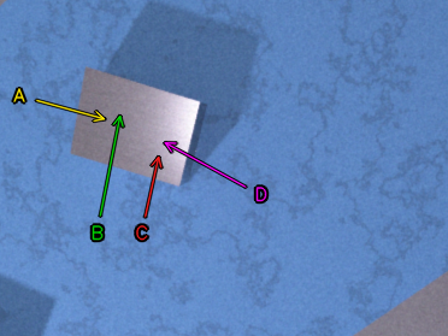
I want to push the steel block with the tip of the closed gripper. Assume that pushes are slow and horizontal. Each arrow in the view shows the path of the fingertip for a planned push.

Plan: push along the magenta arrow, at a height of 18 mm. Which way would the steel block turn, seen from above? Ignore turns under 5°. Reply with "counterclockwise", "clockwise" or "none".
none
